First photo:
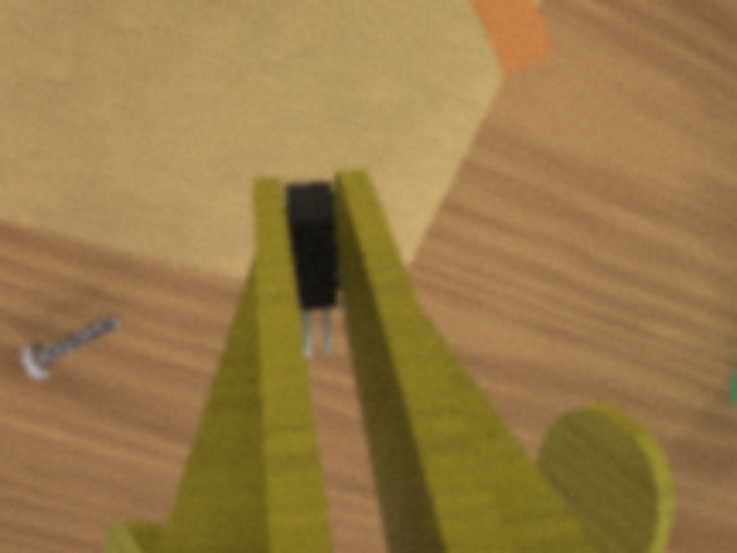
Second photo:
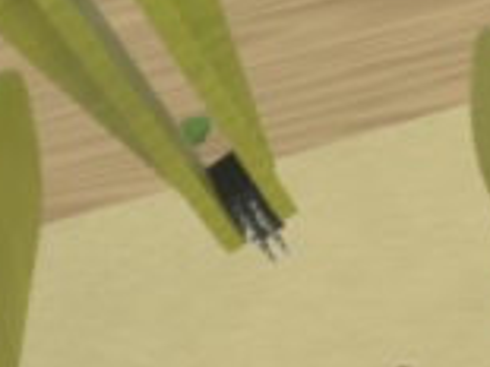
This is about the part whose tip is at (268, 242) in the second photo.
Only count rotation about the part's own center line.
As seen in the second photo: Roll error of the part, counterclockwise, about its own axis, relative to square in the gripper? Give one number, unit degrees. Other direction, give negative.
+4
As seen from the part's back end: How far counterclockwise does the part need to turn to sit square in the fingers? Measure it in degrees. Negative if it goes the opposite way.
+4
